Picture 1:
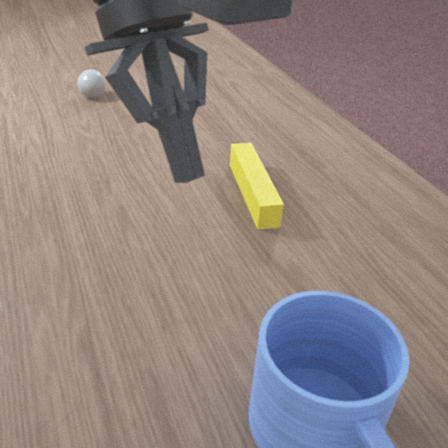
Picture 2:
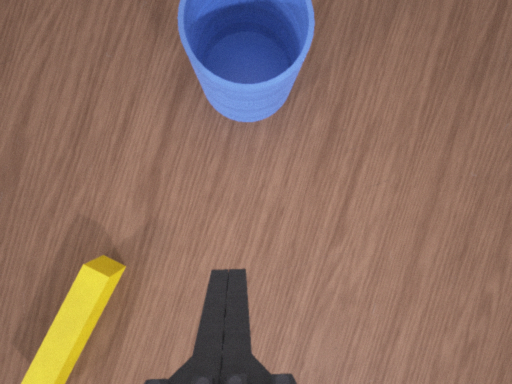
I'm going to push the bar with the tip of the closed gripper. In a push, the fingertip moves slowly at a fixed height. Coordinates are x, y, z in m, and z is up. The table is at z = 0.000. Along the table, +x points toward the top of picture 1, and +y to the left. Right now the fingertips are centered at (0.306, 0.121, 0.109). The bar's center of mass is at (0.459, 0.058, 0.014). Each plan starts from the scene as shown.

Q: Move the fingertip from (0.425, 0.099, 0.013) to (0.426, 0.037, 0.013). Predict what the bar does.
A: It slides, and turns counterclockwise by about 30° (seen from above).

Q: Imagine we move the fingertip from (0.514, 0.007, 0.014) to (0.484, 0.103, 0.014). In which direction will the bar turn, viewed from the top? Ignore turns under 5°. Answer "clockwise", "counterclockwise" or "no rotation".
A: counterclockwise

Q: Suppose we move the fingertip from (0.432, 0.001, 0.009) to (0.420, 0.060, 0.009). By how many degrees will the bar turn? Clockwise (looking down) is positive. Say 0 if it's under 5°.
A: 35

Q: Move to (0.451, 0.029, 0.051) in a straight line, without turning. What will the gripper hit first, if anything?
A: Nothing

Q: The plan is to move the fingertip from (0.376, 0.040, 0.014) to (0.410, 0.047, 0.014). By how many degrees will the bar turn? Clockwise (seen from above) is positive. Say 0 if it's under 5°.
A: 0

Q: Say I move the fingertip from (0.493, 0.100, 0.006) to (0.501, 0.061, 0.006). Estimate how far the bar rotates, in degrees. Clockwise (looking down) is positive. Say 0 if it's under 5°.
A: 21

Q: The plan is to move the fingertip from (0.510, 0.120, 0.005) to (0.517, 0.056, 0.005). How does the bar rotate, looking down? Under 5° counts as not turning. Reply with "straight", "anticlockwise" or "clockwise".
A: clockwise

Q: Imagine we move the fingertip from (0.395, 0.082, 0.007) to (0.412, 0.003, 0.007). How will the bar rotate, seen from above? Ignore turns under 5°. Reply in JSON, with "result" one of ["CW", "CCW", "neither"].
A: {"result": "CCW"}

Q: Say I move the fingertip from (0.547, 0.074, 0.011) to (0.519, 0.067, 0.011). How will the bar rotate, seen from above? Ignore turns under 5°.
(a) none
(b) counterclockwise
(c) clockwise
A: a

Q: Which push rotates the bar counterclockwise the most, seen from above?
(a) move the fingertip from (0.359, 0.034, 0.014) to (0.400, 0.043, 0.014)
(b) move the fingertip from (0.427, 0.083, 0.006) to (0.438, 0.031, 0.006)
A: (b)

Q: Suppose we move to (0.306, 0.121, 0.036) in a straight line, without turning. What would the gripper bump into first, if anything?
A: Nothing
